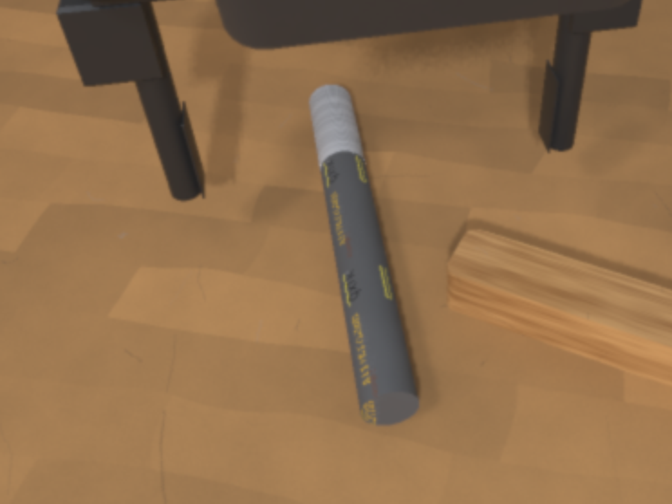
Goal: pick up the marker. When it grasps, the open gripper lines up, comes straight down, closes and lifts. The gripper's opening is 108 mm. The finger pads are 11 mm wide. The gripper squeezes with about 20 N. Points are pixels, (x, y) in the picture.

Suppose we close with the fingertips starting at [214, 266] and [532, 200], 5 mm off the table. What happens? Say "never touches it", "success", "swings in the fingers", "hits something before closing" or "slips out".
success
